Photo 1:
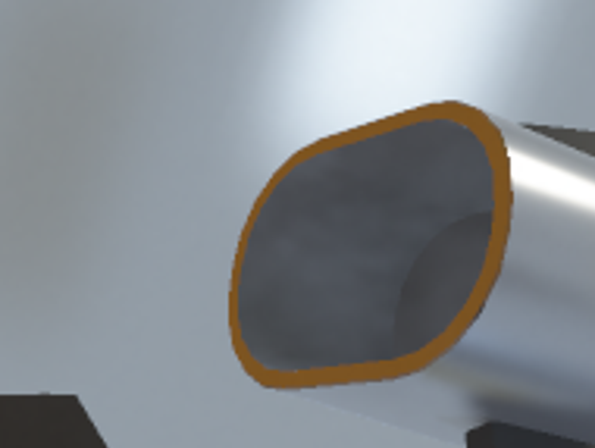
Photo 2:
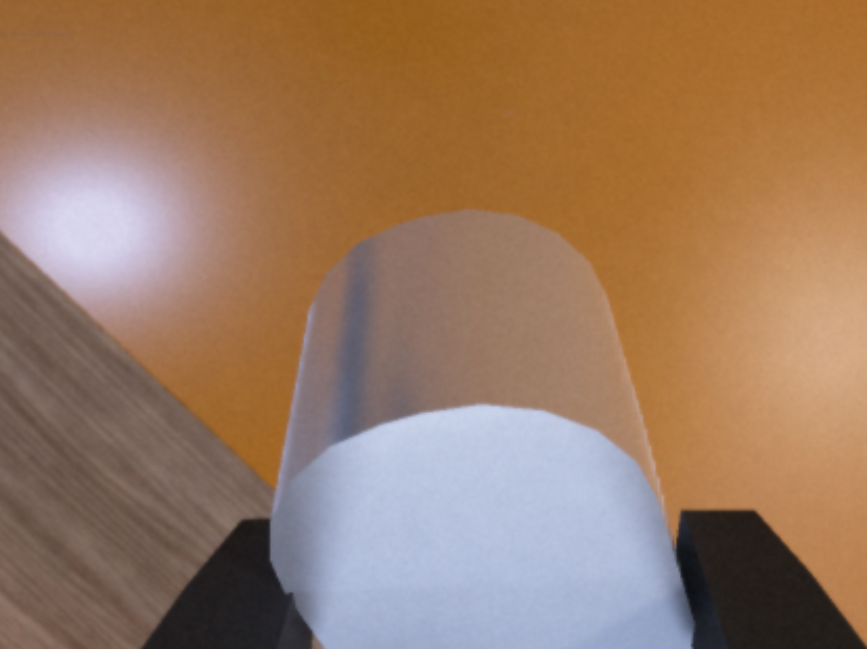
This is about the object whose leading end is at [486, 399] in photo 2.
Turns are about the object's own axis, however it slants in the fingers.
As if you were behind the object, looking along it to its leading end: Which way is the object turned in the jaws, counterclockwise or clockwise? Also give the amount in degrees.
counterclockwise, 17.0 degrees

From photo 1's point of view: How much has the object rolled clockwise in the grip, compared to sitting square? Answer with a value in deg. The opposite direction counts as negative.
17.0

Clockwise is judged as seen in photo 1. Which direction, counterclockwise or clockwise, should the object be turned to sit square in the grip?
counterclockwise
